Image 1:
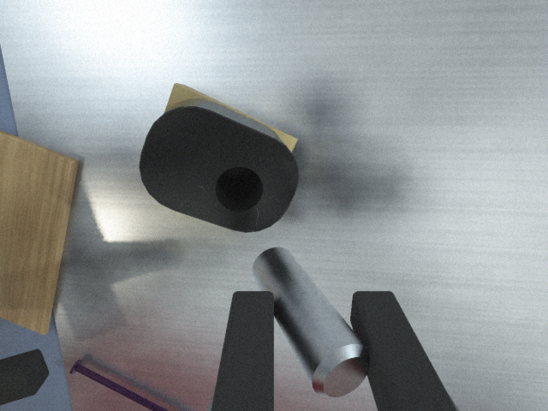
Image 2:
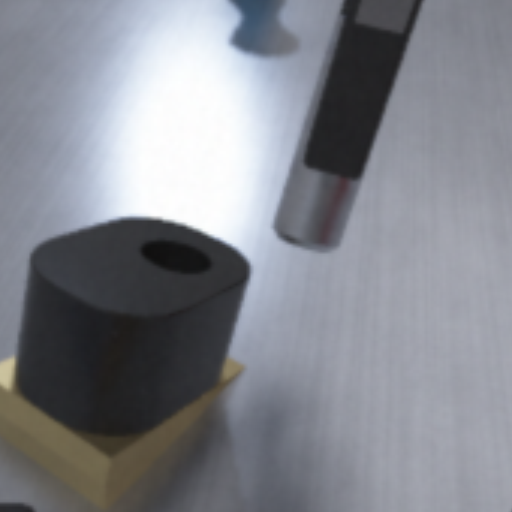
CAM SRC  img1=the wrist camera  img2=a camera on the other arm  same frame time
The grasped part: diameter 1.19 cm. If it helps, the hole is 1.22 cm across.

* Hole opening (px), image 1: [239, 189]
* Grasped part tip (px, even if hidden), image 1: [271, 263]
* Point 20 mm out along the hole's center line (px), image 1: [244, 223]
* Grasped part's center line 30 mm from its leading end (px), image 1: [326, 346]
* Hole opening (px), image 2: [176, 256]
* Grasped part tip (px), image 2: [302, 244]
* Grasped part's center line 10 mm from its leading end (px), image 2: [321, 187]
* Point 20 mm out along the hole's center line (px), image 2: [204, 140]
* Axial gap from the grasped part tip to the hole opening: 5.1 mm
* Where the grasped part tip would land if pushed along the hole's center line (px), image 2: [294, 270]
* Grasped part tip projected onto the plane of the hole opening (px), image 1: [268, 254]
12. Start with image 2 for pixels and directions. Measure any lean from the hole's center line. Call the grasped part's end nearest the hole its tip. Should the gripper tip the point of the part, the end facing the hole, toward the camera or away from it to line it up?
Away from it
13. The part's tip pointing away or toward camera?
toward
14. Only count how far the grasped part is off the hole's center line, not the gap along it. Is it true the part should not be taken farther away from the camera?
Yes
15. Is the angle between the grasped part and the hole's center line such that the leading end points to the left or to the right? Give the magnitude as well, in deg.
Left, 1 deg
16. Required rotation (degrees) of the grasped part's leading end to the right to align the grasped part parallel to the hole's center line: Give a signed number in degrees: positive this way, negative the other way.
1
